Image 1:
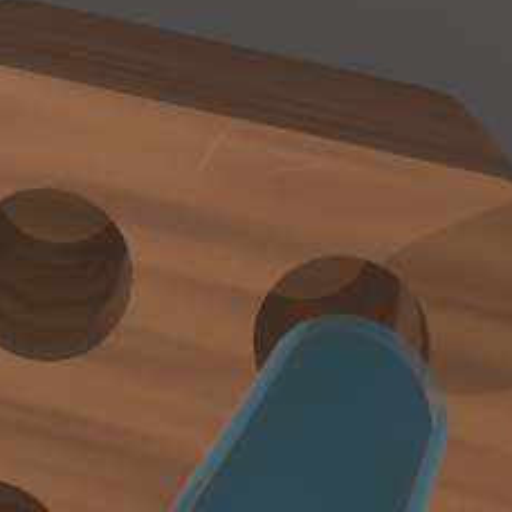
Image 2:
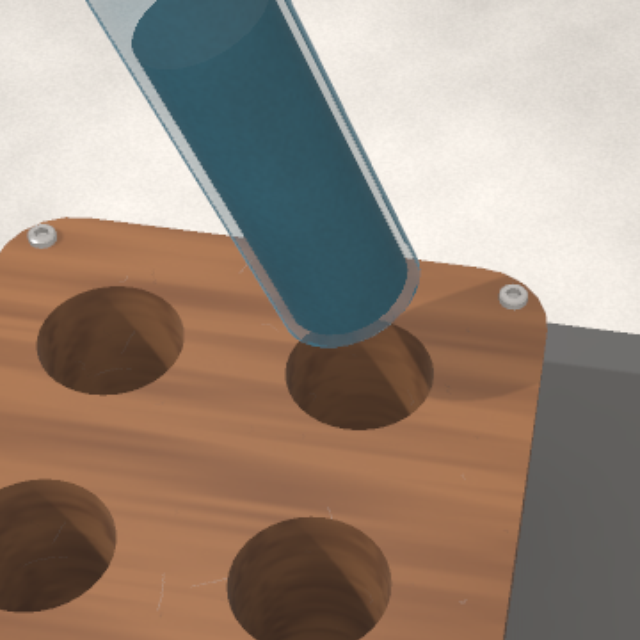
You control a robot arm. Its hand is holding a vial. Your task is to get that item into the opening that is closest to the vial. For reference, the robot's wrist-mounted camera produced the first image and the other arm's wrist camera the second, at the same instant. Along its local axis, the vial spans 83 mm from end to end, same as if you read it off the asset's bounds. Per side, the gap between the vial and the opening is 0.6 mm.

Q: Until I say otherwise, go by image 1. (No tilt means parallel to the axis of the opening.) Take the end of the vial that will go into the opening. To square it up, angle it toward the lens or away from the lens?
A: Toward the lens
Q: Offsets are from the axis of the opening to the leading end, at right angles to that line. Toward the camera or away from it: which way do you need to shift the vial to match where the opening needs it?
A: Away
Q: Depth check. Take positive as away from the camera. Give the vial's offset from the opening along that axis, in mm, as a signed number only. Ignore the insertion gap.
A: -0.6
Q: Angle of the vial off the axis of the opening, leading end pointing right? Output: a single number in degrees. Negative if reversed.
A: 19
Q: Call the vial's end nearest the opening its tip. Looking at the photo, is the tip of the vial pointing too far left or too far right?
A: It's pointing too far right.
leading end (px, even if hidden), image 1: (355, 403)
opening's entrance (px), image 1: (341, 343)
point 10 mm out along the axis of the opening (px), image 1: (355, 385)
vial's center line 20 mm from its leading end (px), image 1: (311, 496)
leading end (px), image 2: (352, 294)
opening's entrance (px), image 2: (359, 372)
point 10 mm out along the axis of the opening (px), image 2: (359, 322)
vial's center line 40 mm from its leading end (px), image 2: (222, 58)
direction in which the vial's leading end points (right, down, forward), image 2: [0.34, 0.57, 0.75]
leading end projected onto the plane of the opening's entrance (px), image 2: (353, 370)
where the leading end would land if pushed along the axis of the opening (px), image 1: (334, 340)
